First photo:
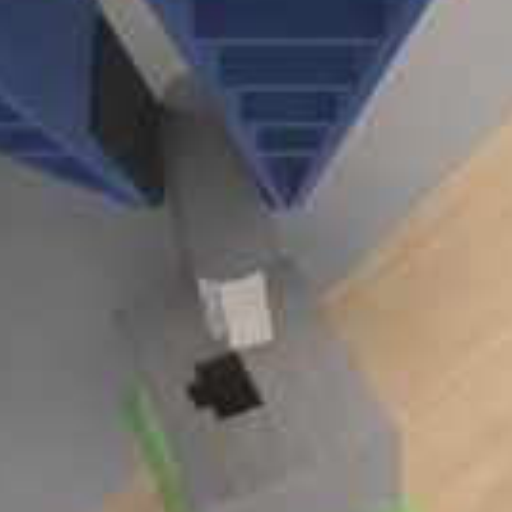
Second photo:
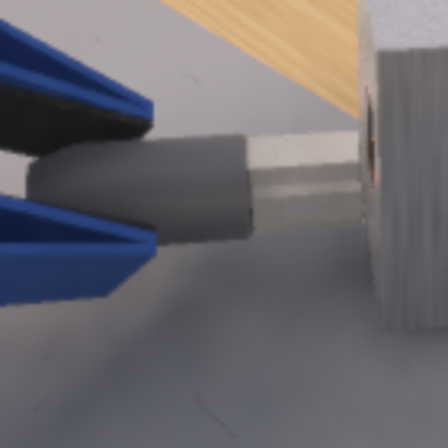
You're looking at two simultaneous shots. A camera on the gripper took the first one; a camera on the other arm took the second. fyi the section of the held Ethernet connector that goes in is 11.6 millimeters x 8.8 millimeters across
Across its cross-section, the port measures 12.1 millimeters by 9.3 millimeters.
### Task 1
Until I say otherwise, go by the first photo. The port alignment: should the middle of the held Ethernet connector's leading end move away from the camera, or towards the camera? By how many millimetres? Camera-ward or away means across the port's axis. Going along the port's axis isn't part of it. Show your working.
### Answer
The first photo: tip at [243, 320], port at [227, 385]
The second photo: tip at [360, 178], port at [370, 138]
Let g be the gap along the axis, d the offset away from the first photo's camera, and s the offset to the right in the first photo
s ≈ 4.2 mm
In the first photo it looks 9.6 mm out along the axis: 0.66 g + 0.75 d - 0.02 s = 9.6
In the second photo it looks 1.8 mm out along the axis: 1.0 g + 0.05 d + 0.04 s = 1.8
Solving: g = 1.0 mm, d = 12.0 mm
Answer: Towards, 12.0 mm
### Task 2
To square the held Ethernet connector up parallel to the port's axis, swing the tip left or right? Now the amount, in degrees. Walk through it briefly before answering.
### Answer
Tip at [243, 320]
30 mm back along its center line: [217, 170]
If it were straight, that would be at [217, 170]
The difference has a component of 0.0 px left
At about 7.31 px/mm, that's 0.0 / 7.31 = 0.0 mm
Its tail end leans asin(0.0 / 30) = 0° that way
Answer: 0 degrees
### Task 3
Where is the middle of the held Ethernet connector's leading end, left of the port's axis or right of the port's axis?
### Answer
Right
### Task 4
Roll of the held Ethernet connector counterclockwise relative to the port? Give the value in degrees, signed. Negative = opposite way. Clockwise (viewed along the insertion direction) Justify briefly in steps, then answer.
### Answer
Across its tip, its midline runs from [216, 327] to [269, 314]
Matched to the port, that would run from [217, 329] to [268, 312]
So it's rolled about 6° clockwise
Answer: -6
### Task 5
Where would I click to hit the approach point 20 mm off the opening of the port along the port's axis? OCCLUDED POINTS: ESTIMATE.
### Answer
[208, 291]
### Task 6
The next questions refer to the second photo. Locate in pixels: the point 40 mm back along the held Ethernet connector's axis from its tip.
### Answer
[55, 199]
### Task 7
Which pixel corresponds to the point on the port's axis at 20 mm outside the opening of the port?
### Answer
[213, 148]
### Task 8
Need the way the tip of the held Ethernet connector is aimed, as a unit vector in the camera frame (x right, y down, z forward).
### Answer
[0.97, -0.06, 0.21]
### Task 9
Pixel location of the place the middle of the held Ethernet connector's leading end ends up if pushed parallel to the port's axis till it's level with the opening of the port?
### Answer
[368, 177]
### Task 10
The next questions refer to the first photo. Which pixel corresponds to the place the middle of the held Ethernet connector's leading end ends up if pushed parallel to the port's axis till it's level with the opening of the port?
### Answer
[243, 325]
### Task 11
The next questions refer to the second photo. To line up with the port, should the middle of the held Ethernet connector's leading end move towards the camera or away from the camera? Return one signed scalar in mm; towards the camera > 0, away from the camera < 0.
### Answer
11.5
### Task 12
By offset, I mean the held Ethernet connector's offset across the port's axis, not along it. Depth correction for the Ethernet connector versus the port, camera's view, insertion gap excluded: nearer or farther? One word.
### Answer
nearer
